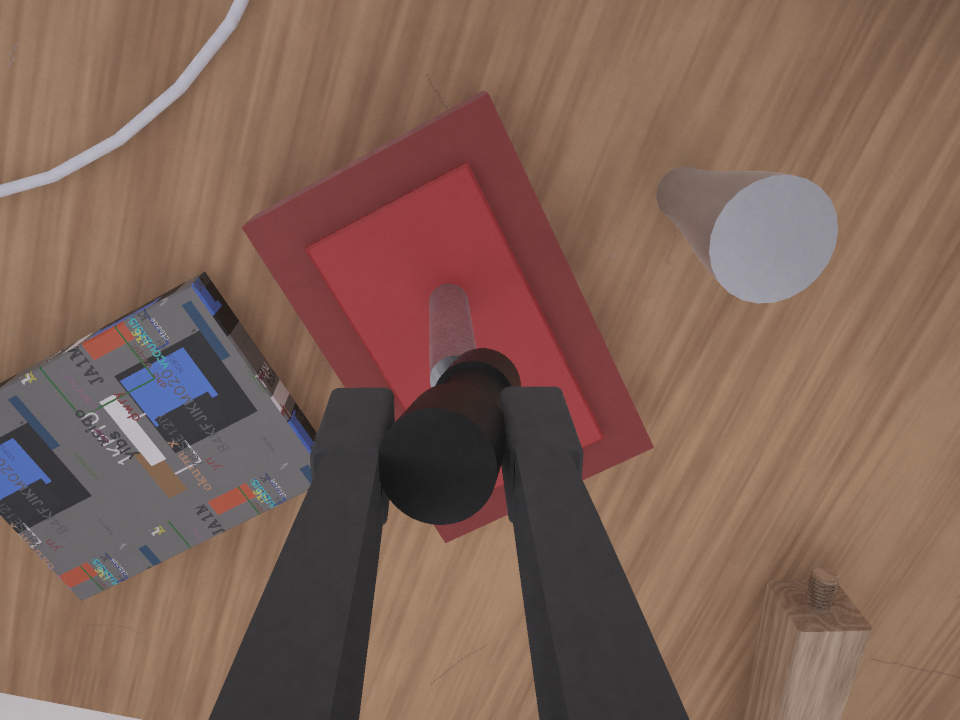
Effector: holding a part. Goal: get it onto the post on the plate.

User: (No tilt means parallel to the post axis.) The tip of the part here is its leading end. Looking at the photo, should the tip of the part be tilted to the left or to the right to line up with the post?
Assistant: To the left.
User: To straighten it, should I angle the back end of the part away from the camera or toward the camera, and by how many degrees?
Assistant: Away from the camera, 13 degrees
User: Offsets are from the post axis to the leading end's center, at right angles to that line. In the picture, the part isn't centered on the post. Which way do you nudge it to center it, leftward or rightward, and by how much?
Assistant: Leftward, 4.8 mm
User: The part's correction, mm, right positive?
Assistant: -4.8 mm
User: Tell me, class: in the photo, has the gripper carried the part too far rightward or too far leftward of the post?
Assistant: It has carried it too far rightward.
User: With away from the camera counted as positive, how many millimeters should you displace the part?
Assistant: -0.7 mm
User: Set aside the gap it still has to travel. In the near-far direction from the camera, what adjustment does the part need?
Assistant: Move it nearer the camera.
